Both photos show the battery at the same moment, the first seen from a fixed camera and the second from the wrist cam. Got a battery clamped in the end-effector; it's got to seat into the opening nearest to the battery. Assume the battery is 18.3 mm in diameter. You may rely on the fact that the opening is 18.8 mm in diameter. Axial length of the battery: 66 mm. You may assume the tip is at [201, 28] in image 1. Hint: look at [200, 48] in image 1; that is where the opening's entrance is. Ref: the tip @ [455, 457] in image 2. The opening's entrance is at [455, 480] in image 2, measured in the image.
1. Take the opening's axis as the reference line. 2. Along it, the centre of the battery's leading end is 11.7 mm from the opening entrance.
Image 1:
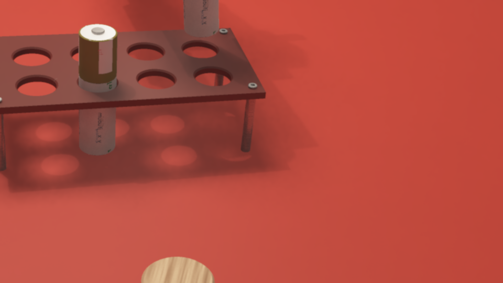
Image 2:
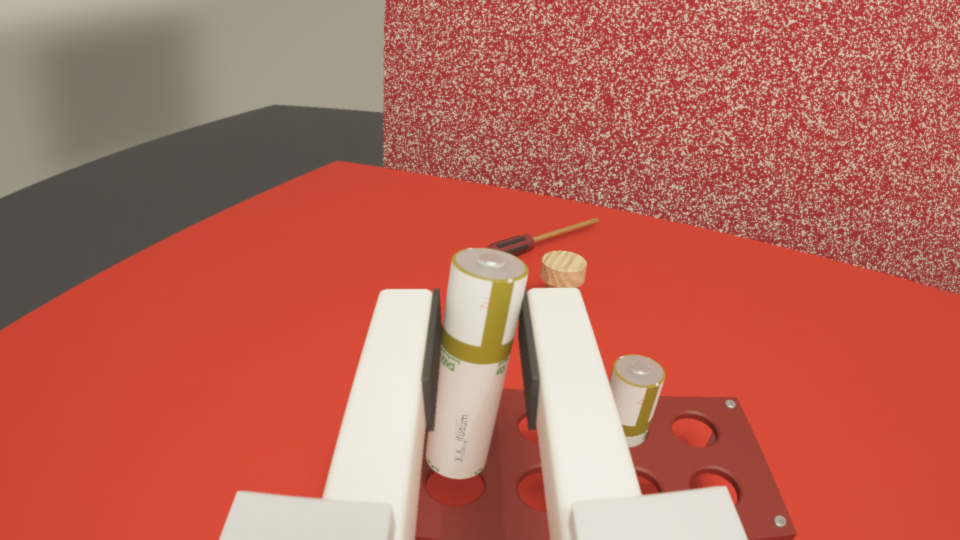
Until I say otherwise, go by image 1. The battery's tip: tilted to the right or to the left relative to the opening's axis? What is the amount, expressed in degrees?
5 degrees right
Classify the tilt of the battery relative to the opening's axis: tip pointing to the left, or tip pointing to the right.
right
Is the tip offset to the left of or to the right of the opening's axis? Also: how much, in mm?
0.1 mm left
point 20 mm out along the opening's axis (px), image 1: [202, 14]
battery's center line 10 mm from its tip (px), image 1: [201, 12]
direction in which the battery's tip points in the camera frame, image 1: [-0.01, 0.80, 0.61]
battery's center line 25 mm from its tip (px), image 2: [467, 394]
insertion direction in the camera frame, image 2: [-0.05, 0.88, 0.46]
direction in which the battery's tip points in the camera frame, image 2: [-0.15, 0.89, 0.42]
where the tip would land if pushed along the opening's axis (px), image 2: [455, 481]
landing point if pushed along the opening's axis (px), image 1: [200, 48]
